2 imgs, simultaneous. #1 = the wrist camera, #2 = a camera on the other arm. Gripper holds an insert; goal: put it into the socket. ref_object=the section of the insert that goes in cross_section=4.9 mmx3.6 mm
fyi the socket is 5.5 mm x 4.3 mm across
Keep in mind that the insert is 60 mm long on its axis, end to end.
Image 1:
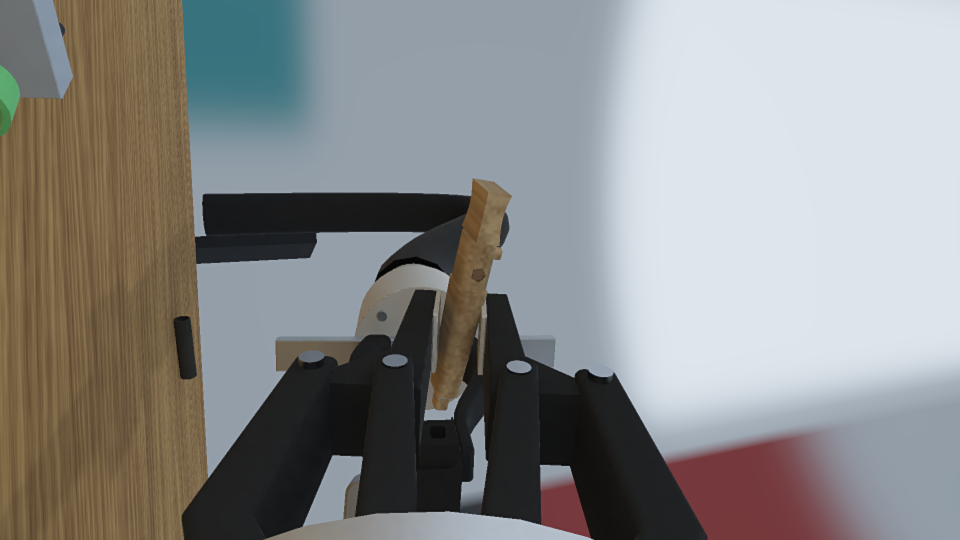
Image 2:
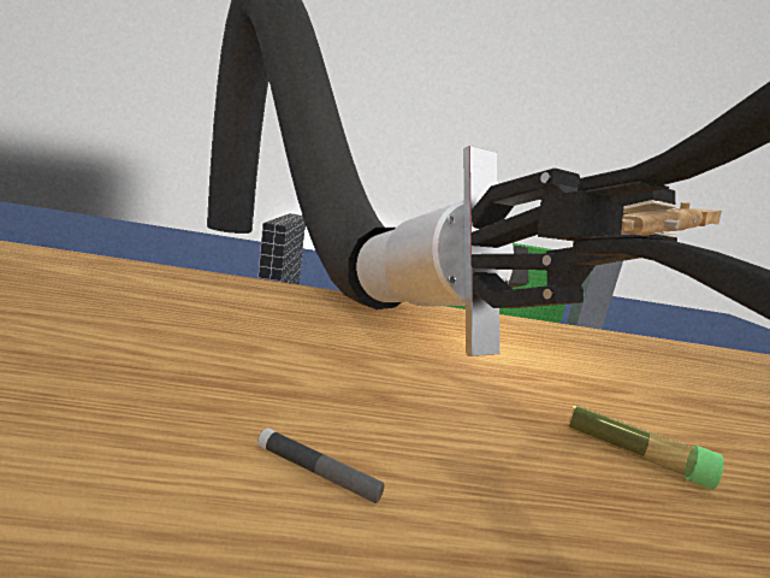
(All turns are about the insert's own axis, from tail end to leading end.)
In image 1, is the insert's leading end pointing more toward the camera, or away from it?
away
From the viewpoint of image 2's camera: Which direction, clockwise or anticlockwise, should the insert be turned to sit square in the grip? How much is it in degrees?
anticlockwise, 17°
